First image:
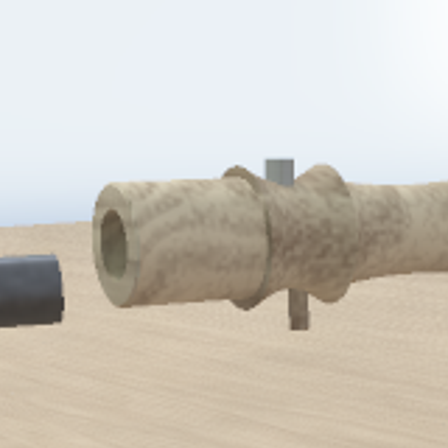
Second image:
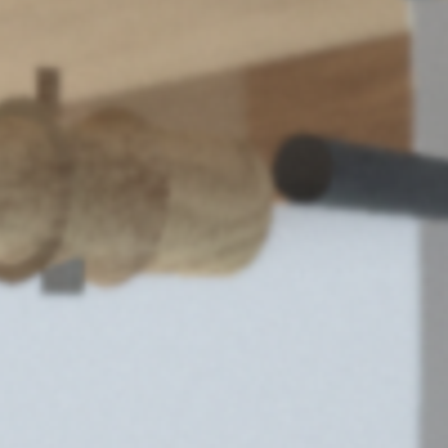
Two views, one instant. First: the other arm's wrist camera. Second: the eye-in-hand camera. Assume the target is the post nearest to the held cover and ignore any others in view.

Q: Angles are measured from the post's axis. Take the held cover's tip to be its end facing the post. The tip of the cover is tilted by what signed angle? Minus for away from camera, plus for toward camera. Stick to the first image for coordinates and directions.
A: +10°

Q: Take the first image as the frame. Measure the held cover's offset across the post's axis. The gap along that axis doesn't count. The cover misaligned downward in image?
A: No

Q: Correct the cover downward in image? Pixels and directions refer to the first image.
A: Yes

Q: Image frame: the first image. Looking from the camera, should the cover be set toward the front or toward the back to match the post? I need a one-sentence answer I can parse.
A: It should be set toward the front.

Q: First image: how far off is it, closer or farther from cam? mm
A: farther, 4 mm
